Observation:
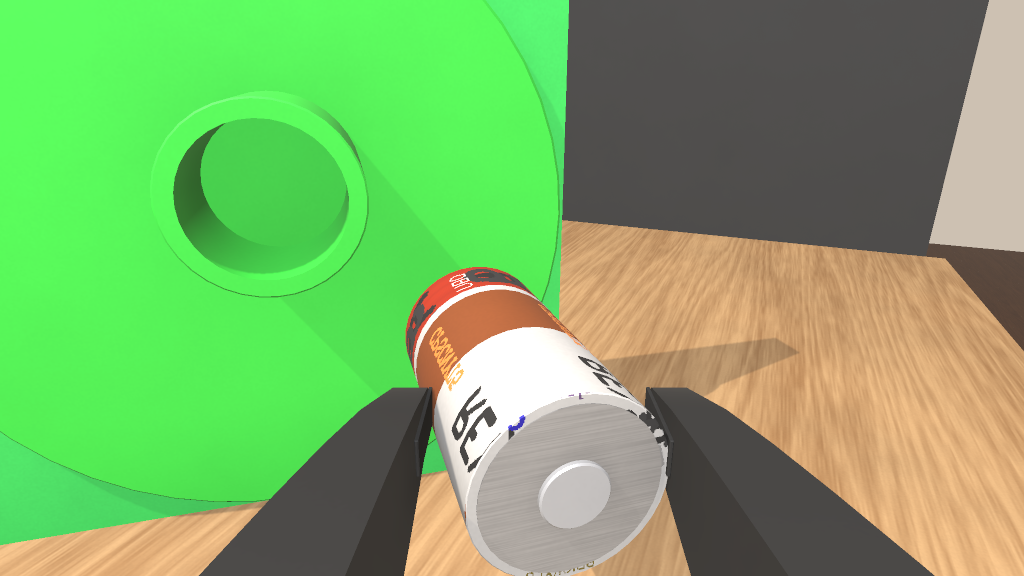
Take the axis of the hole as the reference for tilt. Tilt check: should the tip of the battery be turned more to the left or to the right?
right
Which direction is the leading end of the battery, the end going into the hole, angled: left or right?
left
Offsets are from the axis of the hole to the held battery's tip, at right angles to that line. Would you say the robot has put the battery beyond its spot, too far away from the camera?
Yes
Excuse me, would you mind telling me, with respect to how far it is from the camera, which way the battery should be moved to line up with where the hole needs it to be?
Nearer the camera
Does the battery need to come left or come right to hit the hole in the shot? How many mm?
Left, 38.2 mm
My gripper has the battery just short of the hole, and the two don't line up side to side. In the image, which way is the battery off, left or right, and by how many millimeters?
Right, 38.2 mm
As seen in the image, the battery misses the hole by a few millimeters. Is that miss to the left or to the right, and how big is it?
To the right, 38.2 mm
